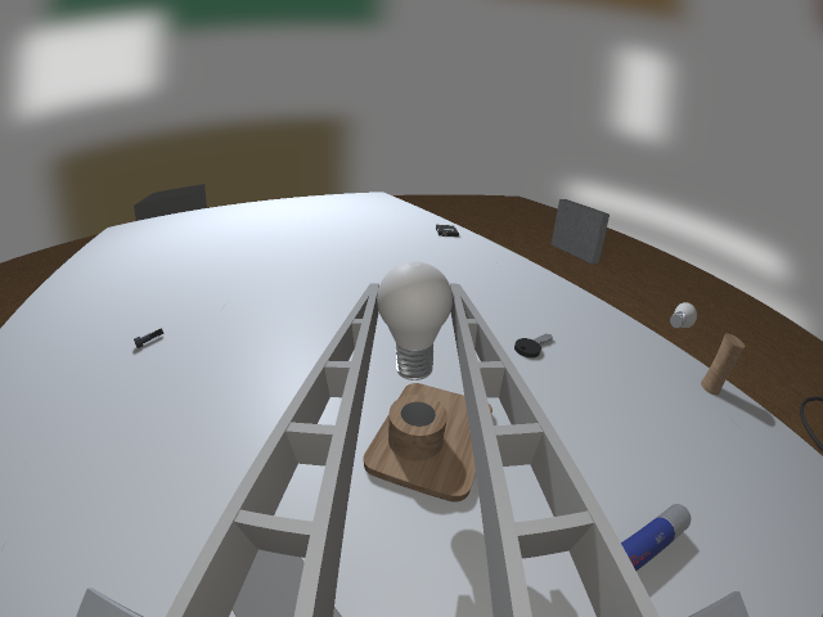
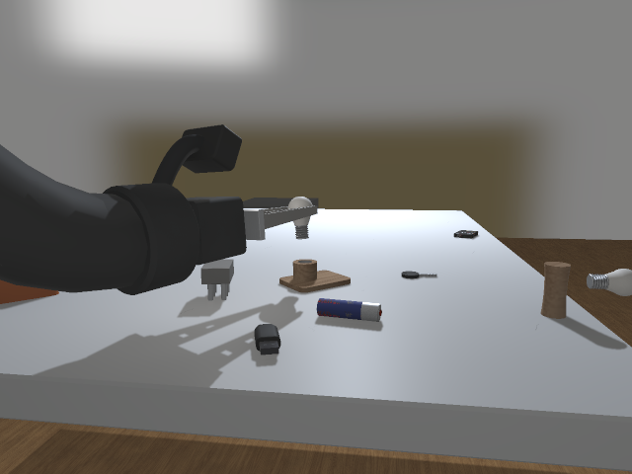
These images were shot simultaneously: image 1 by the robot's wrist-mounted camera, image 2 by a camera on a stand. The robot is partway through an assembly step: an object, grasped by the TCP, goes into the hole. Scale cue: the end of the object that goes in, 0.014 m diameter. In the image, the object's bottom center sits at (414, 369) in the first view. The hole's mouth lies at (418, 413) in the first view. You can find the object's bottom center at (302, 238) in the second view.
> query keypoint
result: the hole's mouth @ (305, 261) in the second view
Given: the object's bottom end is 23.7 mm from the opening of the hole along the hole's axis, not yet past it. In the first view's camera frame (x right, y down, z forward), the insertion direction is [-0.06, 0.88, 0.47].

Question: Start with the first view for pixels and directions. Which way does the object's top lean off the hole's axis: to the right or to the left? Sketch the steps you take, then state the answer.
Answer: Bottom at (414, 369)
30 mm back along its center line: (414, 298)
If it were straight, that would be at (420, 298)
The difference has a component of 5.7 px to the left
At about 3.01 px/mm, that's 5.7 / 3.01 = 1.9 mm
Its top leans asin(1.9 / 30) = 4° that way, so its bottom points to the right
=> left
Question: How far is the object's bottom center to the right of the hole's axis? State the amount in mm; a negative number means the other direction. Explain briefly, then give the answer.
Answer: Bottom at (414, 369), hole at (418, 413)
Gap along the axis ≈ 23.7 mm
Pushed straight in, it lands at (410, 413)
Its miss has a component of 7.5 px to the left
Scale that way ≈ 2.39 px/mm
Offset = 7.5 / 2.39 = 3.1 mm
=> -3.1
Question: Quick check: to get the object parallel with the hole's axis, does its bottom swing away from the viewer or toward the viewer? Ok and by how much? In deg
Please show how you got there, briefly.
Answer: Bottom at (414, 369)
30 mm back along its center line: (414, 298)
If it were straight, that would be at (420, 298)
The difference has a component of 0.4 px toward the viewer
At about 1.35 px/mm, that's 0.4 / 1.35 = 0.3 mm
Its top leans asin(0.3 / 30) = 1° that way, so its bottom points away from the viewer
=> 1 degree toward
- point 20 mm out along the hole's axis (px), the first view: (422, 377)
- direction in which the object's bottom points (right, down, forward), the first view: [0.00, 0.88, 0.48]
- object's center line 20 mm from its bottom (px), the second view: (301, 218)
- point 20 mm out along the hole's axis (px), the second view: (304, 242)
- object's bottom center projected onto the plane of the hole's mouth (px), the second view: (302, 261)
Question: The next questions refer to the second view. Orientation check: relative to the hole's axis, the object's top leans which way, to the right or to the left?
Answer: left
